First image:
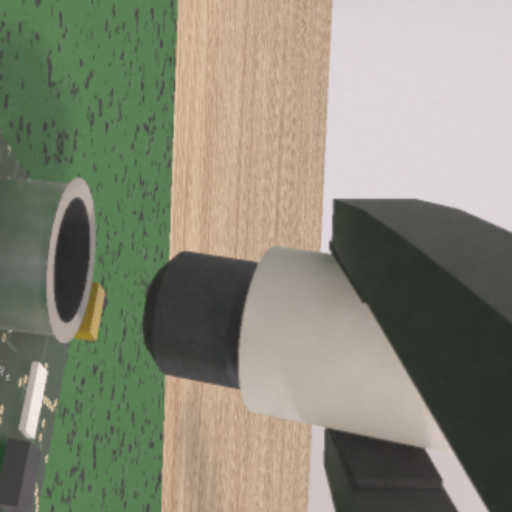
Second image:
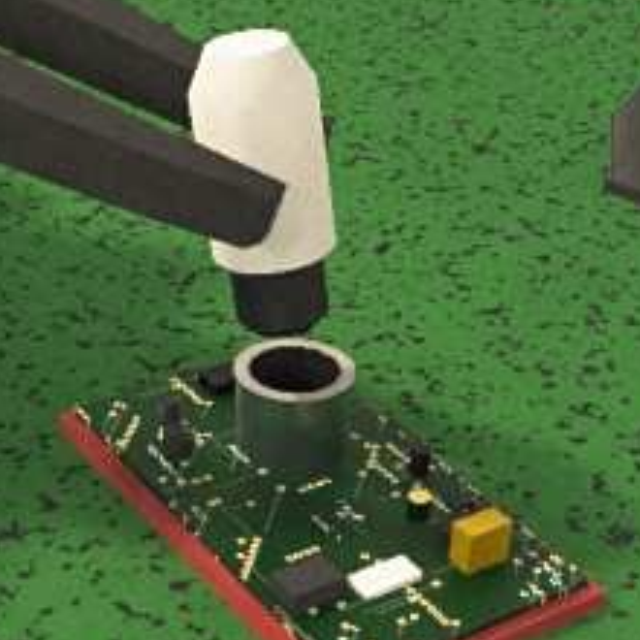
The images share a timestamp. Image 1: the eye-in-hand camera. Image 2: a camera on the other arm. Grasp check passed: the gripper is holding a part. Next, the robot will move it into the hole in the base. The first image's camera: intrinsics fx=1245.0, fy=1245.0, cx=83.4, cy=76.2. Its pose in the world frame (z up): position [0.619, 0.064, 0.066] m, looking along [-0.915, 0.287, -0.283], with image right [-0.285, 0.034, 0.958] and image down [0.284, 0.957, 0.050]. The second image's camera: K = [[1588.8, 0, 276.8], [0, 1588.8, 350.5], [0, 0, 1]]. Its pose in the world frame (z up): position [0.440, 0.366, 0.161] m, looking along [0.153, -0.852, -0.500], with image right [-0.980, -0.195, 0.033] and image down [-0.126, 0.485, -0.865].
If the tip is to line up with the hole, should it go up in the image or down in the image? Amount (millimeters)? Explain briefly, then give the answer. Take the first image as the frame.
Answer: Tip at (159, 309), hole at (72, 259)
Gap along the axis ≈ 11.8 mm
Pushed straight in, it lands at (71, 300)
Its miss has a component of 40.4 px down in the image
Scale that way ≈ 7.83 px/mm
Offset = 40.4 / 7.83 = 5.2 mm
Final answer: 5.2 mm up

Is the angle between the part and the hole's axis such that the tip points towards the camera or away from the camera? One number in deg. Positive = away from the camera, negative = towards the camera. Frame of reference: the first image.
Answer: 9

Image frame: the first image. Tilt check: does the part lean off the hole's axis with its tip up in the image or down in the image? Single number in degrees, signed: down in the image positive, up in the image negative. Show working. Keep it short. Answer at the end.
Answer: Tip at (159, 309)
20 mm back along its center line: (313, 336)
If it were straight, that would be at (319, 326)
The difference has a component of 10.4 px down in the image
At about 8.39 px/mm, that's 10.4 / 8.39 = 1.2 mm
Its back end leans asin(1.2 / 20) = 3° that way, so its tip points up in the image
Final answer: -3

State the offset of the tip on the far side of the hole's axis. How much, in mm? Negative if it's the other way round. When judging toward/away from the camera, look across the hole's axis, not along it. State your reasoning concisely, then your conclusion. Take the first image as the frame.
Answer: The first image: tip at (159, 309), hole at (72, 259)
The second image: tip at (284, 323), hole at (294, 369)
Let g be the gap along the axis, d the offset away from the first image's camera, and s the offset downward in the first image
s ≈ 5.2 mm
In the first image it looks 11.6 mm out along the axis: 0.96 g + 0.28 d = 11.6
In the second image it looks -2.0 mm across the axis (right is positive): 0.8 d - 0.59 s = -2.0
Solving: g = 11.7 mm, d = 1.3 mm
Final answer: 1.3

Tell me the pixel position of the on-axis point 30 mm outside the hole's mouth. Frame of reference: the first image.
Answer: (306, 282)

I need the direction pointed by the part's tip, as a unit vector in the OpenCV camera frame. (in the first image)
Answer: [-0.90, -0.08, 0.43]

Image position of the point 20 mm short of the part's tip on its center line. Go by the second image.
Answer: (269, 213)

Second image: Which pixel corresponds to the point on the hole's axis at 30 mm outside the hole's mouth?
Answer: (301, 212)

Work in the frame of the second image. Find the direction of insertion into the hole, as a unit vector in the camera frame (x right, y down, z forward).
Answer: [-0.03, 0.87, 0.50]

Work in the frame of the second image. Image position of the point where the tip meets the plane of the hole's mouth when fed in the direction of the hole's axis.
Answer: (282, 383)
